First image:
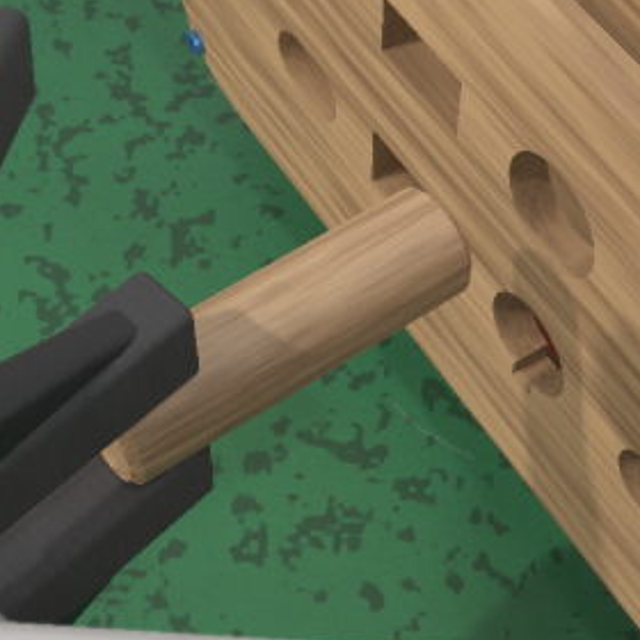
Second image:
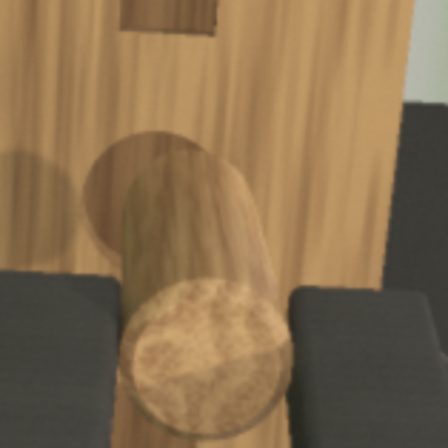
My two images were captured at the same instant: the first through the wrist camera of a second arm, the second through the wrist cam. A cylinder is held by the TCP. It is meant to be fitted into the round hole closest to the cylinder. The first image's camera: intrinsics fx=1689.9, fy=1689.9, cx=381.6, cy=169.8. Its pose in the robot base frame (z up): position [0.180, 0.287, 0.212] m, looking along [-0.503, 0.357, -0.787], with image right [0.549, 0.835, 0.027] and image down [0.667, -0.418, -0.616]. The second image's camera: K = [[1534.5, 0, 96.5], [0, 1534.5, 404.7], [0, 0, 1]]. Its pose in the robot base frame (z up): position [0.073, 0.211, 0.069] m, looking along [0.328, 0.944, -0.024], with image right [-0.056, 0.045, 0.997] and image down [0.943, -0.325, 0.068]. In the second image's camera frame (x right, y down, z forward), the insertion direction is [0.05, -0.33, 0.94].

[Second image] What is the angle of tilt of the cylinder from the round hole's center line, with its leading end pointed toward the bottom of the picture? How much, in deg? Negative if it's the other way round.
-3
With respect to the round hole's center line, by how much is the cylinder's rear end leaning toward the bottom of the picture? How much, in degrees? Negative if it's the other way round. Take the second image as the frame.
3
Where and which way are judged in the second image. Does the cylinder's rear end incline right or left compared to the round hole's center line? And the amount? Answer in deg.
right, 1°
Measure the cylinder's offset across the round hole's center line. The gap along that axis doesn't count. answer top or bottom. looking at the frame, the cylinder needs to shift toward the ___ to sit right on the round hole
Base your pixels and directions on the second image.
bottom
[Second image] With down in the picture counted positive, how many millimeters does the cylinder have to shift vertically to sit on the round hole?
2.0 mm
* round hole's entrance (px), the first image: (550, 214)
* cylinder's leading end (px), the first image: (440, 236)
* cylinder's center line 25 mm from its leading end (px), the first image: (235, 355)
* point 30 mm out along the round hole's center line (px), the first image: (307, 344)
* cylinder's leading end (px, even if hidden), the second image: (188, 211)
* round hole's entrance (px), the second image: (154, 205)
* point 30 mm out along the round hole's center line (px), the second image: (151, 279)
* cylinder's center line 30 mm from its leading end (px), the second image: (201, 319)
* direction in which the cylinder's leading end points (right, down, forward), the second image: [0.02, -0.38, 0.92]
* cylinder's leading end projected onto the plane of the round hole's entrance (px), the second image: (186, 185)
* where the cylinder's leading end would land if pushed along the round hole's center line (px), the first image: (541, 183)
